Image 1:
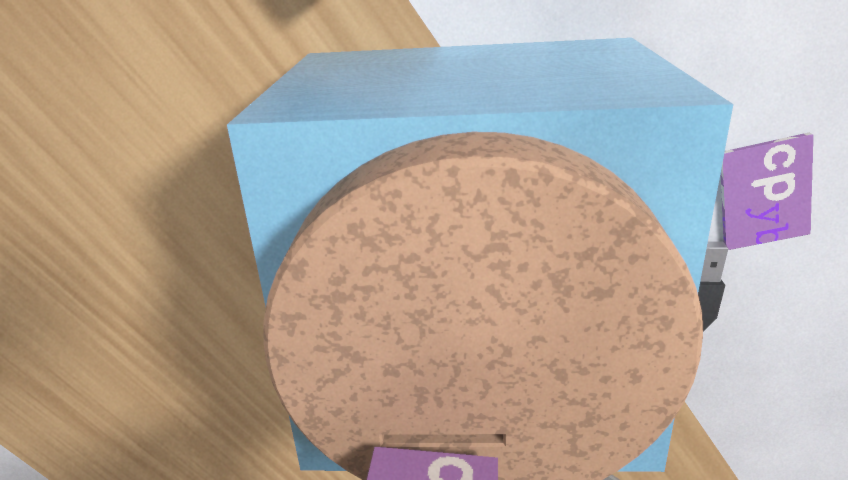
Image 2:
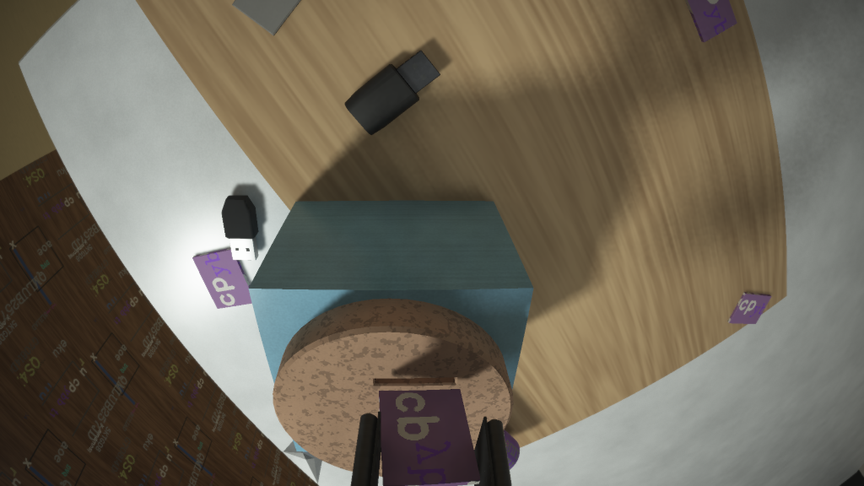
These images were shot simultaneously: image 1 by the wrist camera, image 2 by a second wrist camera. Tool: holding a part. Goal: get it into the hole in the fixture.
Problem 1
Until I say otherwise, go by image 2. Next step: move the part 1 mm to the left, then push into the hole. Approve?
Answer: Not yet. Tilt the part's rear end 3 degrees to the left, pivoting on its leading end. Twist it 3 degrees anticlockwise, as seen from its rear end. Then make that move, and push it straight in.
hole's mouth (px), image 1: (442, 440)
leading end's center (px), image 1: (435, 455)
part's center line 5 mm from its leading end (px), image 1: (433, 475)
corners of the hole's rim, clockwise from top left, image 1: (381, 436), (503, 436), (503, 445), (382, 445)
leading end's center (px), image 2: (419, 392)
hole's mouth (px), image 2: (415, 382)
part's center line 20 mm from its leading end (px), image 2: (427, 447)
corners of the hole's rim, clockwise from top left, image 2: (374, 379), (455, 378), (455, 383), (375, 384)
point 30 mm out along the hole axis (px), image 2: (418, 466)
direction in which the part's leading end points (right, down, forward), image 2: [-0.11, -0.48, 0.87]
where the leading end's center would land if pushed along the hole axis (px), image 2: (419, 382)
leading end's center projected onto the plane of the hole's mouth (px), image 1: (436, 440)
